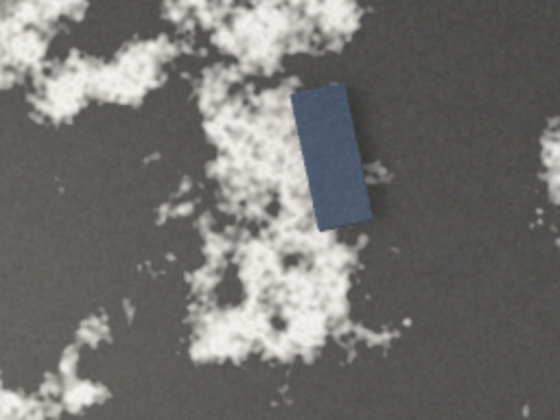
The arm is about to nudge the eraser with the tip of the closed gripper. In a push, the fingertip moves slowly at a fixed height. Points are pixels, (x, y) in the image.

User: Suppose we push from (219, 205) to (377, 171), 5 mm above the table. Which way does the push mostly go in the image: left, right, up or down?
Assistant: right

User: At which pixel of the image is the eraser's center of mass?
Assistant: (331, 157)

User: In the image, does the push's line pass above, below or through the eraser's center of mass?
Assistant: Below it

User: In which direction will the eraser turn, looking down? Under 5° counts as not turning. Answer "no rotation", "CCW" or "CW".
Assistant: CCW
